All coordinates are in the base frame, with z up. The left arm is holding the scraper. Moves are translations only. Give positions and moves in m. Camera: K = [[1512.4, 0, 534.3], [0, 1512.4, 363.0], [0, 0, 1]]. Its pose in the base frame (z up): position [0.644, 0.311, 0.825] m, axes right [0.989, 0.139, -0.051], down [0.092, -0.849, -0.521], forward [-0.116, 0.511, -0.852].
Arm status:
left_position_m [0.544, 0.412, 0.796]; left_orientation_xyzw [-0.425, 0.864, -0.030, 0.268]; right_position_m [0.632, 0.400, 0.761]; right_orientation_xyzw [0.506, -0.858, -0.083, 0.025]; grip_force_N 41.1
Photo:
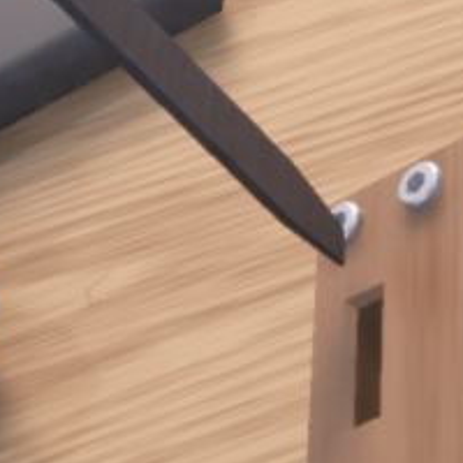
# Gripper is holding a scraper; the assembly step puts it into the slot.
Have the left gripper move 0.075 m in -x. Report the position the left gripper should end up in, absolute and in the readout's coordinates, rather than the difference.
[0.469, 0.412, 0.796]
